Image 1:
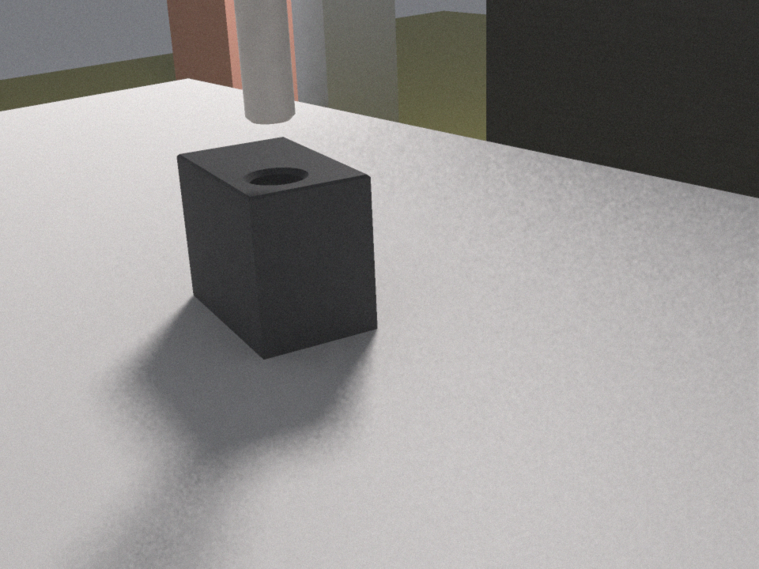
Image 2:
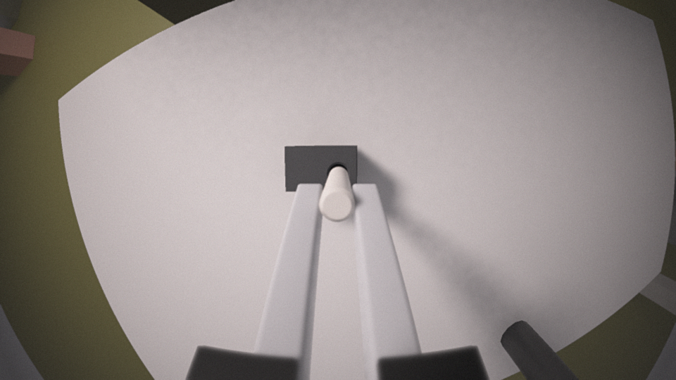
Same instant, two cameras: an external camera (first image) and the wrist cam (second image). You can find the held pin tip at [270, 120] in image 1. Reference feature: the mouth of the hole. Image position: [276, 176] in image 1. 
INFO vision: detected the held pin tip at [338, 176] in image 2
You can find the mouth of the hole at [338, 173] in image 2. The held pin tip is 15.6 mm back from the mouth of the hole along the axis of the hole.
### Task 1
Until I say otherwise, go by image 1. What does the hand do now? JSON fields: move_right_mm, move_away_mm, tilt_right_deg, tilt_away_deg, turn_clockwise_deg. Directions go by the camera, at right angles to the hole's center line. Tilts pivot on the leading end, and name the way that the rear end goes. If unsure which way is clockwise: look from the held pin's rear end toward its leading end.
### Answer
{"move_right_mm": 0.1, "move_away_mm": 0.2, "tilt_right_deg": 0, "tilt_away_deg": -1, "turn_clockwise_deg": 0}
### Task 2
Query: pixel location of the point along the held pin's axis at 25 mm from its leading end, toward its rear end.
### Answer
[262, 24]
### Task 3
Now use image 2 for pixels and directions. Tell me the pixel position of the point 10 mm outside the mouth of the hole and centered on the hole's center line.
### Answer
[338, 174]
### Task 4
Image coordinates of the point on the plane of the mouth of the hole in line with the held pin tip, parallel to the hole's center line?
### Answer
[338, 173]
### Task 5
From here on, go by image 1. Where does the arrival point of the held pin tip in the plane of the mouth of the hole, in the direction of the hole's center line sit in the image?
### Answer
[275, 176]
